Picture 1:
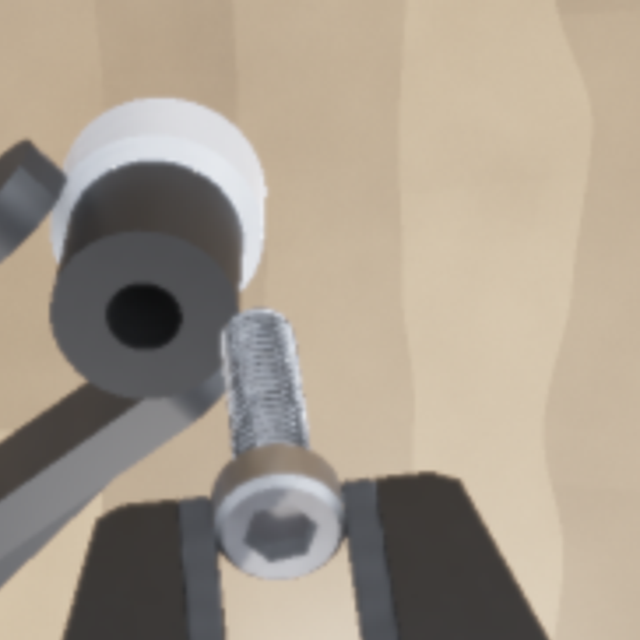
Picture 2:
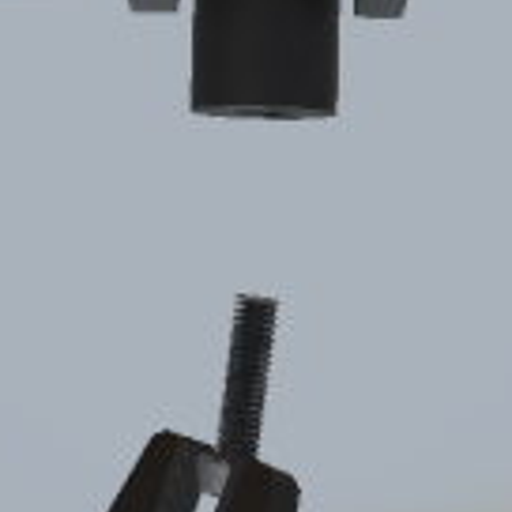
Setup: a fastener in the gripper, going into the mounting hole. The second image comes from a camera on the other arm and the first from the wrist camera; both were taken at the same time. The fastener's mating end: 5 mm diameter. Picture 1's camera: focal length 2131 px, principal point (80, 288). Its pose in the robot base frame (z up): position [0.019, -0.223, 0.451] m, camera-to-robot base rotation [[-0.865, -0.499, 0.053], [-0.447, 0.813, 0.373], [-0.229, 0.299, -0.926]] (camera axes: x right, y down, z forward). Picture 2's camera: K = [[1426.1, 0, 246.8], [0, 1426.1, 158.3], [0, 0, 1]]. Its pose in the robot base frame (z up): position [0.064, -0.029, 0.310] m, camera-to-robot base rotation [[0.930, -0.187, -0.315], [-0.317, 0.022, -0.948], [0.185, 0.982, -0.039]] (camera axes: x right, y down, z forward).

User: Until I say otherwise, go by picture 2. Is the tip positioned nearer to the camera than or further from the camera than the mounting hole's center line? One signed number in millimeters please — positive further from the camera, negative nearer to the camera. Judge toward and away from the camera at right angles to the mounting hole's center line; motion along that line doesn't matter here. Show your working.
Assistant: Picture 2: tip at (257, 297), mounting hole at (263, 113)
Picture 1: tip at (257, 337), mounting hole at (143, 316)
Let g be the gap along the axis, d the offset away from picture 2's camera, and s the offset to the right in picture 2
s ≈ -0.1 mm
In picture 2 it looks 19.6 mm out along the axis: 1.0 g + 0.09 d = 19.6
In picture 1 it looks 0.2 mm out along the axis: 0.47 g - 0.7 d - 0.54 s = 0.2
Solving: g = 18.5 mm, d = 12.2 mm
So: 12.2
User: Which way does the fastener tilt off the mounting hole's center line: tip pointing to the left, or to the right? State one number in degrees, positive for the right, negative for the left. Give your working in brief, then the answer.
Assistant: Tip at (257, 297)
10 mm back along its center line: (244, 390)
If it were straight, that would be at (255, 391)
The difference has a component of 10.6 px to the left
At about 9.42 px/mm, that's 10.6 / 9.42 = 1.1 mm
Its rear end leans asin(1.1 / 10) = 6° that way, so its tip points to the right
So: 6
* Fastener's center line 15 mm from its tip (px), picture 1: (273, 472)
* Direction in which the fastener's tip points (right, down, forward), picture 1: [0.01, -0.52, 0.85]
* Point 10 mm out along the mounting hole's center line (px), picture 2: (261, 214)
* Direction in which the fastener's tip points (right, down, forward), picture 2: [0.14, -0.99, 0.05]
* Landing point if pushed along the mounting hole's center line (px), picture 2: (262, 123)
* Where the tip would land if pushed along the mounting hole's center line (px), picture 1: (263, 217)
